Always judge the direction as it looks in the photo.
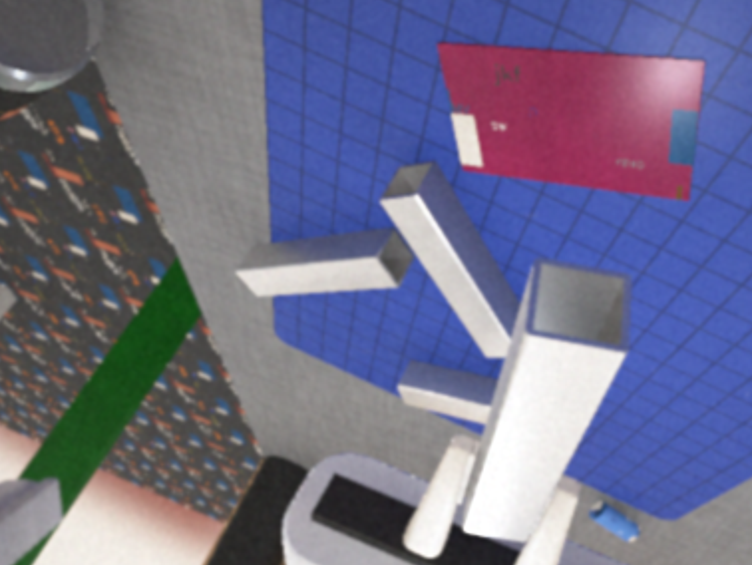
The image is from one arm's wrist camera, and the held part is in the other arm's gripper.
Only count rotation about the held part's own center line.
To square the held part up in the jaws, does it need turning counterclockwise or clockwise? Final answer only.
Clockwise

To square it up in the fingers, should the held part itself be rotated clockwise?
Yes

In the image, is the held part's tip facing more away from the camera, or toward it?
Toward
